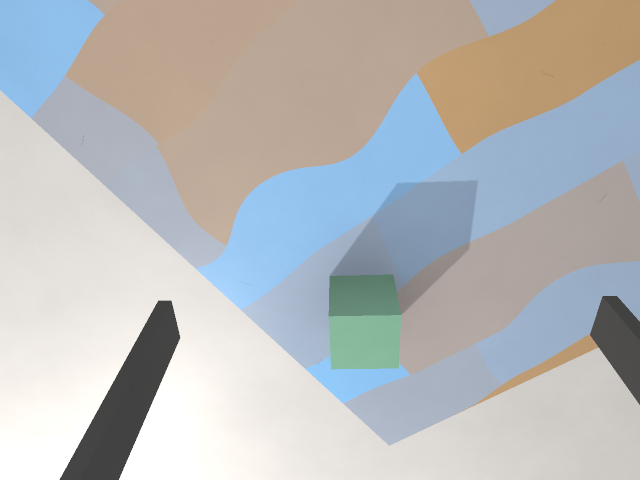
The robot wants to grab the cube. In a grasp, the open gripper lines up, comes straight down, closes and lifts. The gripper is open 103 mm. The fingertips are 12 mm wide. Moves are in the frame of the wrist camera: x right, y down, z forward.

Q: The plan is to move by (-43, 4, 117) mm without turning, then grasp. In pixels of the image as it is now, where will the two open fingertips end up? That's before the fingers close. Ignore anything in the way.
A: (163, 286) and (368, 284)

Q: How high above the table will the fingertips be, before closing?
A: 11 mm

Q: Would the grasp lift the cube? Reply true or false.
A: false

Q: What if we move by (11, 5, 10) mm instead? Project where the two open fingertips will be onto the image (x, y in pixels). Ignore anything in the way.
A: (229, 331) and (616, 328)

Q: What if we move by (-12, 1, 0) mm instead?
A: (130, 324) and (547, 320)
